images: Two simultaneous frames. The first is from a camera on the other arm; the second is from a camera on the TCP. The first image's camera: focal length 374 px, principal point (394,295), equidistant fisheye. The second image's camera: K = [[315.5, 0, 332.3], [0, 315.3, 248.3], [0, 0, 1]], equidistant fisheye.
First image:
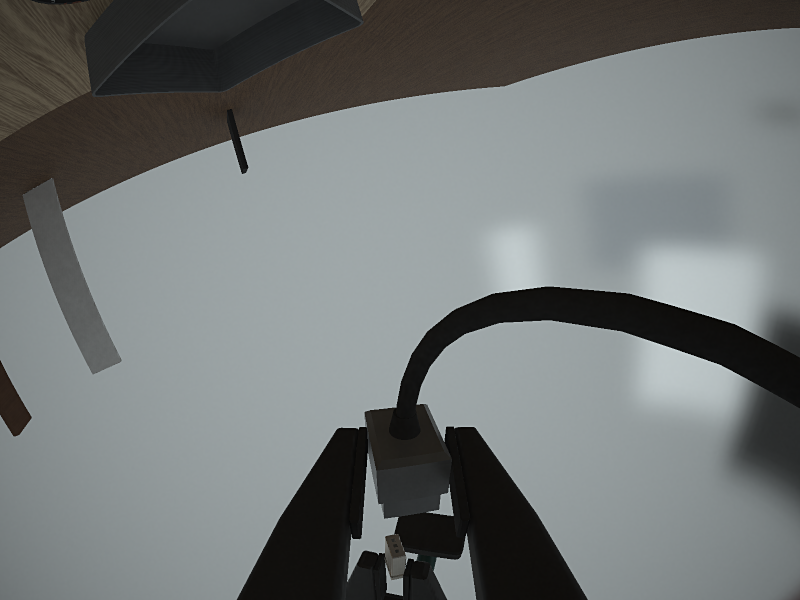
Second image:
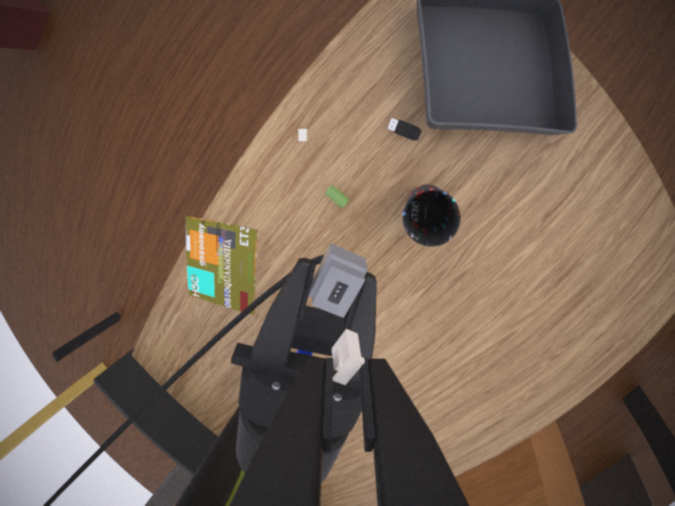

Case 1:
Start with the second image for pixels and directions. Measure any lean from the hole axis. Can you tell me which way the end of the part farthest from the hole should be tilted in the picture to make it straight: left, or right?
Left
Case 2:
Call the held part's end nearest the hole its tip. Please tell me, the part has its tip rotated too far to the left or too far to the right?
Too far to the left.
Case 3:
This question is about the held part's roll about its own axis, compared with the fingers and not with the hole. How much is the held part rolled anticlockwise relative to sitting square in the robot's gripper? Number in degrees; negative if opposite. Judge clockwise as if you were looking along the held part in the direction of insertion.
-30
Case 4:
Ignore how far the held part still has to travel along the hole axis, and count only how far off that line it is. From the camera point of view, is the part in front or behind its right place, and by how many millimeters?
Behind, 3 mm
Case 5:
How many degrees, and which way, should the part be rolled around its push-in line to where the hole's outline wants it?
5° counterclockwise.
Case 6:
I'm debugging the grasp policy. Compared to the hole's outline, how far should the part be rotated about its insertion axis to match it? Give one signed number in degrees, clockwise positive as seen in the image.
-5°
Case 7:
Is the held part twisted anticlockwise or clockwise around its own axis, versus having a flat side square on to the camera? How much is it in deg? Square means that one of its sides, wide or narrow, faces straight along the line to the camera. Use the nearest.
clockwise, 35°
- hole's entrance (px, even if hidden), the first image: (404,488)
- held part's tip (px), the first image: (395,545)
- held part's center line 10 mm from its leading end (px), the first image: (394,559)
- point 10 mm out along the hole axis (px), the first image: (404,507)
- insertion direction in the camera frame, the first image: [-0.01, -0.94, -0.33]
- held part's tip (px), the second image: (344,341)
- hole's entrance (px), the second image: (337,293)
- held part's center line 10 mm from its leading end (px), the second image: (346,359)
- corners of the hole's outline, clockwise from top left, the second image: (337,280), (348,285), (338,304), (326,300)
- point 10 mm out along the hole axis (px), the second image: (338,305)
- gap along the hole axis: 0.030 m
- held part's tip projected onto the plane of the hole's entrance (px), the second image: (342,299)
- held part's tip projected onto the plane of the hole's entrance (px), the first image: (394,494)
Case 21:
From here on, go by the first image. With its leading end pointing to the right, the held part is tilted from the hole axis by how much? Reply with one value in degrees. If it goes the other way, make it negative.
2
